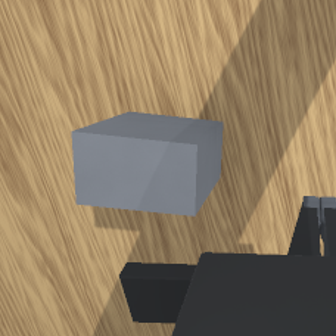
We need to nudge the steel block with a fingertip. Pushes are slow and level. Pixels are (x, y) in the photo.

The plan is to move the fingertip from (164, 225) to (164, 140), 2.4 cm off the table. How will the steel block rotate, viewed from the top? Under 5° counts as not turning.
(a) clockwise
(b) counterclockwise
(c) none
c
